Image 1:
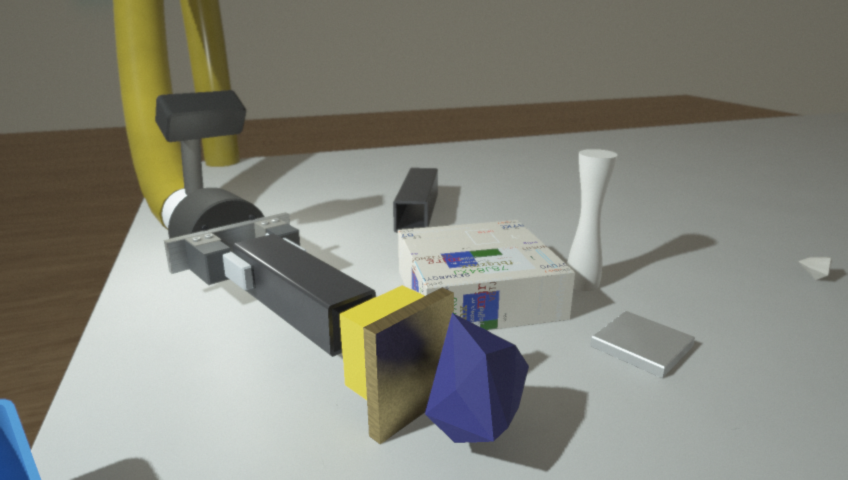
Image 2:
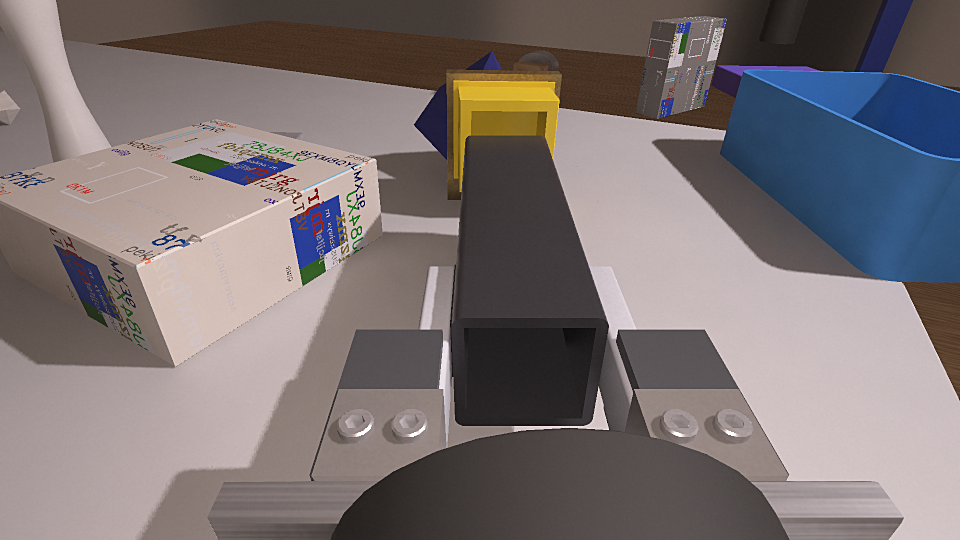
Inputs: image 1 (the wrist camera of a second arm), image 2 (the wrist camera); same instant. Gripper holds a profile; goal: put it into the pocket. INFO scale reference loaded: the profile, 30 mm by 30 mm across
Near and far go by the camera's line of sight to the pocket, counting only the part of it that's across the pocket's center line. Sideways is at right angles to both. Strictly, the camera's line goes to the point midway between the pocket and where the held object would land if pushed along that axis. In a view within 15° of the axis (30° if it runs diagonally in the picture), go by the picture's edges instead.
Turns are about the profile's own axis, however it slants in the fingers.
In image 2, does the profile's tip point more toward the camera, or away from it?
away
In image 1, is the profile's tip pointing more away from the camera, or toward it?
toward
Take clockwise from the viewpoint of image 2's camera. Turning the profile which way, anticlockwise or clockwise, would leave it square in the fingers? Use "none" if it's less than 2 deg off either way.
none
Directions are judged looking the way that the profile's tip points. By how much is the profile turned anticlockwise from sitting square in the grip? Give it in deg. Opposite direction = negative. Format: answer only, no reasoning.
0
